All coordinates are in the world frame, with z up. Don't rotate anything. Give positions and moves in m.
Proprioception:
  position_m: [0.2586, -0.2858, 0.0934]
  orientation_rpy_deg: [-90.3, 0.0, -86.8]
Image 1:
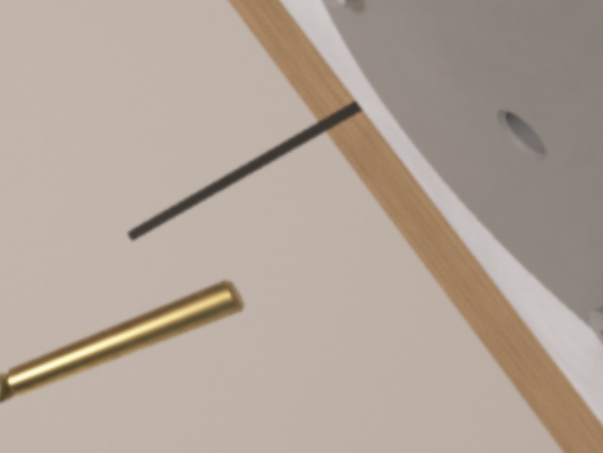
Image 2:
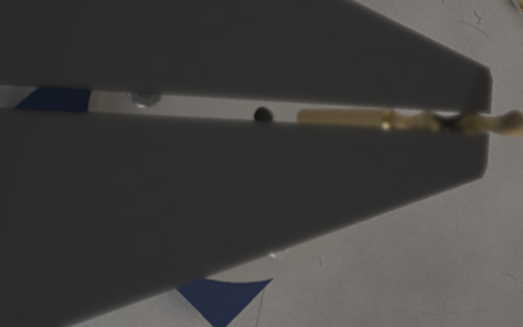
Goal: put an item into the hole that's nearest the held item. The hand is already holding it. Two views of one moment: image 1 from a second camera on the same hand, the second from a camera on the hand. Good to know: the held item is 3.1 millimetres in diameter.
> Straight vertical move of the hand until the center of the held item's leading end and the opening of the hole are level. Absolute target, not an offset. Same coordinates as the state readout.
[0.2586, -0.2858, 0.0687]
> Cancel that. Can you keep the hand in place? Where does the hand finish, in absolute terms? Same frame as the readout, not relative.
[0.2586, -0.2858, 0.0934]
